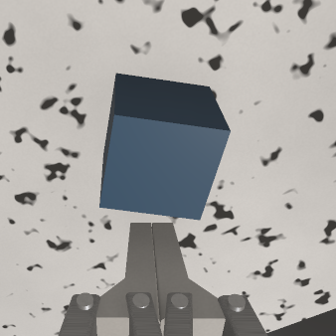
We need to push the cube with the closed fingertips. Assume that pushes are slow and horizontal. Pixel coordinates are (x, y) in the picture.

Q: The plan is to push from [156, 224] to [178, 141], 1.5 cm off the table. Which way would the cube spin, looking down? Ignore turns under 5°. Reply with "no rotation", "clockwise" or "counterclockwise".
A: counterclockwise
